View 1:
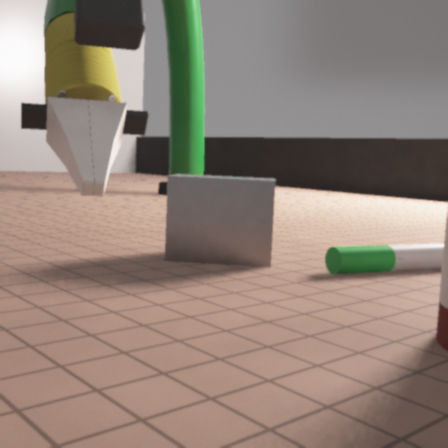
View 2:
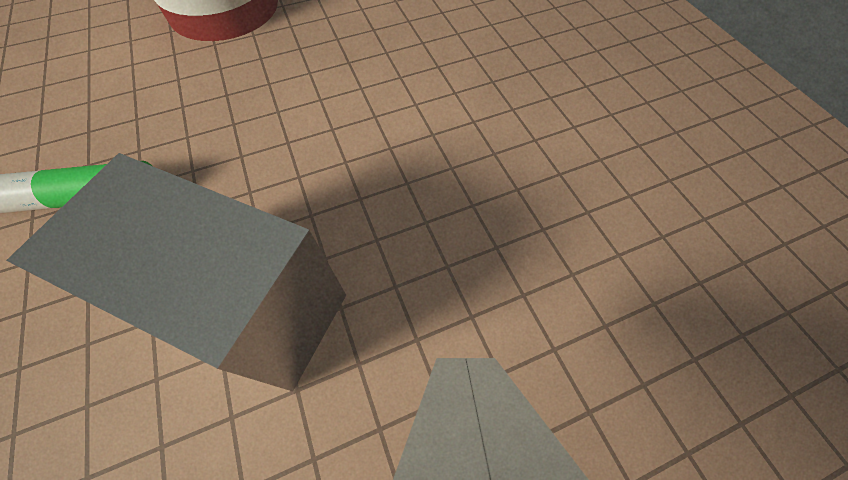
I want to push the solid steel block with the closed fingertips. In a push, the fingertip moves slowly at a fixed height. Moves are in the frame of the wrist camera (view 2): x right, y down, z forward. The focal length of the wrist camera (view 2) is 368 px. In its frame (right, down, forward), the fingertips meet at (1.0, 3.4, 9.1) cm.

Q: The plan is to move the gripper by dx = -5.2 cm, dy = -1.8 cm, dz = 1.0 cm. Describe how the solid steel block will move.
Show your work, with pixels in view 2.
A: The push goes from (464, 376) to (269, 295).
In view 2, it goes mostly left.
The center of mass is at (212, 281). Projected to the push's height, it's at (187, 263).
The push's line passes through the center of mass.
Pushing left, through the center of mass, slides it with almost no turn.
Answer: It slides along with almost no turn.

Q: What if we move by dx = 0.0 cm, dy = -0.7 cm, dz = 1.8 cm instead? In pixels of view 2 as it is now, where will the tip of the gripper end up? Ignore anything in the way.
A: (457, 329)

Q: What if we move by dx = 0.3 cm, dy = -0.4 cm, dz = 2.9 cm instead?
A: (463, 331)

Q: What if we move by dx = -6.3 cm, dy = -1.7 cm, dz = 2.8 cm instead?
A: (258, 292)
